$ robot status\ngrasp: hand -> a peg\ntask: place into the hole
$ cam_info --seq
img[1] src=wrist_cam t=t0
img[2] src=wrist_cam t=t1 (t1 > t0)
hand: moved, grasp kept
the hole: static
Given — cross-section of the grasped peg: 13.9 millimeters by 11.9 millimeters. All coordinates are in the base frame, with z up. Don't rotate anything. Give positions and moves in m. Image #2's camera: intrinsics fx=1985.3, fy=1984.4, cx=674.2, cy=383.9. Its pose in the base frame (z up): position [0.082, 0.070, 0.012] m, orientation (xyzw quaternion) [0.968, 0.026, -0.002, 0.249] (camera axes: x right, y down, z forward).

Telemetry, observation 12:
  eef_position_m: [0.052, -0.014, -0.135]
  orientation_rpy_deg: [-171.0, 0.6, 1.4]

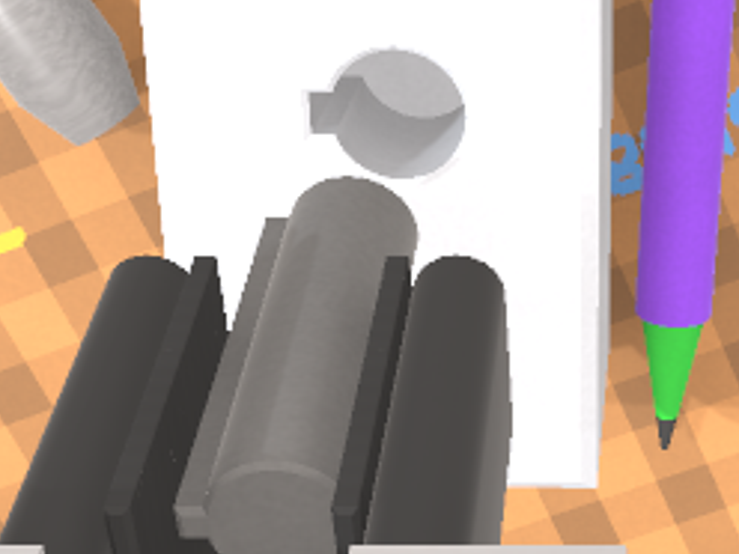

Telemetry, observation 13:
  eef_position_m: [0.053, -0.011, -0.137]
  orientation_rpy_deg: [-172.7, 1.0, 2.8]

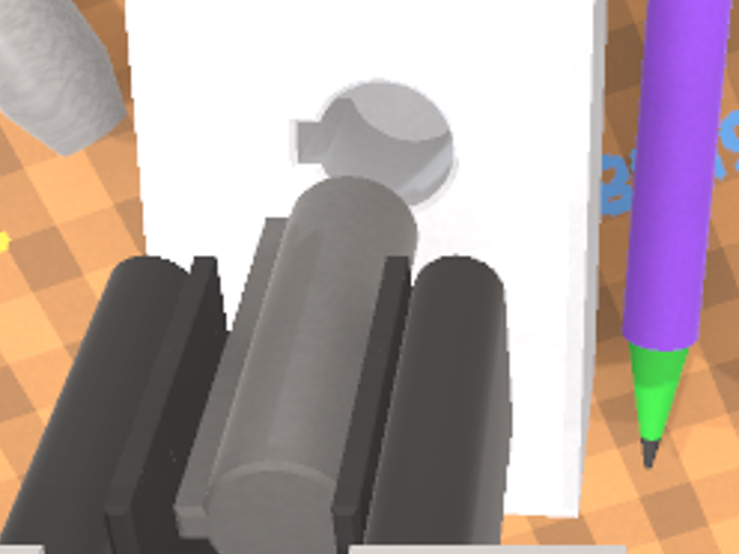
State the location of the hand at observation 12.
[0.052, -0.014, -0.135]
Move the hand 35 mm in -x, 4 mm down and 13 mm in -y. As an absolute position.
[0.018, -0.024, -0.141]
